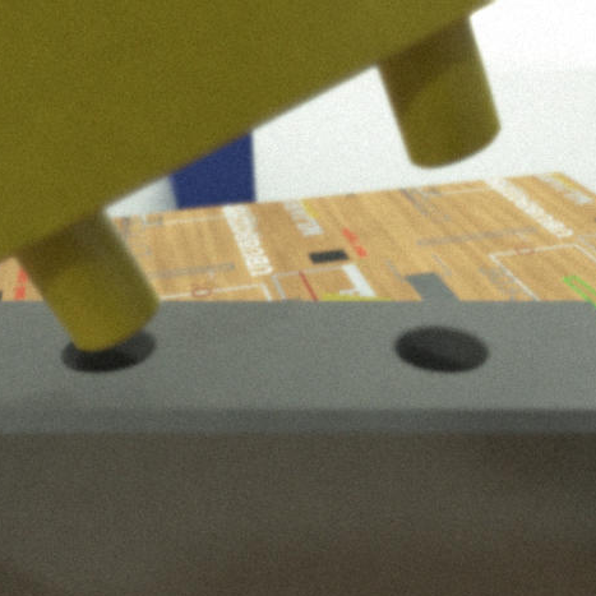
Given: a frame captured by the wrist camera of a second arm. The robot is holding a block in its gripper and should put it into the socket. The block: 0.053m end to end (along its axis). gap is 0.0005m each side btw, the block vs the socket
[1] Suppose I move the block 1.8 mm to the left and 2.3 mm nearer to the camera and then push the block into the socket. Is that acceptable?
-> Not yet. That move goes the wrong way. Tilt the block's rear end 24° to the right, pivoting on its leading end. Twist it 15° clockwise, as seen from its rear end. Shift the block 1.8 mm to the left and 2.3 mm further from the camera. Then push it straight in.
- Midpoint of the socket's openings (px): [274, 347]
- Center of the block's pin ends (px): [289, 237]
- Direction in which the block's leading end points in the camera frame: [0.40, 0.77, 0.50]
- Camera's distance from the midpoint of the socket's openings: 7.3 cm
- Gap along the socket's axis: 13.0 mm
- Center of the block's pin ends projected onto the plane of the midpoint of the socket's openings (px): [291, 358]
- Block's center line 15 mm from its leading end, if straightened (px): [287, 60]
